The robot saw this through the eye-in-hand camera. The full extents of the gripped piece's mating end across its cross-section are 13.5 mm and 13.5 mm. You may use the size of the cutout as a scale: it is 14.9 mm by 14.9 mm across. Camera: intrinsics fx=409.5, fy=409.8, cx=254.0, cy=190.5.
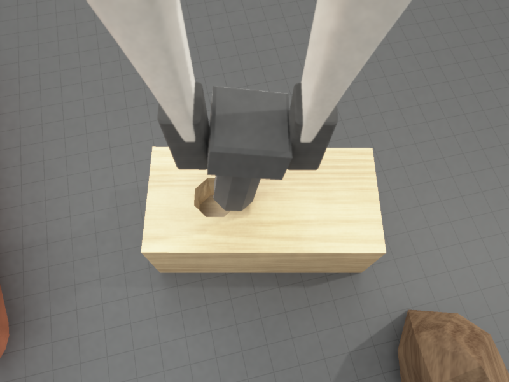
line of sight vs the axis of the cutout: 22.7 deg
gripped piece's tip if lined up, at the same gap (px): [215, 194]
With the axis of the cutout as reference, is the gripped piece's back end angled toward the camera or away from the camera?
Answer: away
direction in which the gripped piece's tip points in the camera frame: [-0.16, 0.45, 0.88]
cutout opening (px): [215, 197]
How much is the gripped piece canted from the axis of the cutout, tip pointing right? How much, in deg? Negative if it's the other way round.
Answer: -8.6
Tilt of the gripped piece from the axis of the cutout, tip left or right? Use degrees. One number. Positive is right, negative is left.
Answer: -8.6
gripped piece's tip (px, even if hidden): [233, 194]
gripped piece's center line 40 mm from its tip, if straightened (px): [228, 134]
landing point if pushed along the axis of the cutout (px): [233, 196]
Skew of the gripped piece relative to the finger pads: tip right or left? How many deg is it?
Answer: left, 8.1 deg
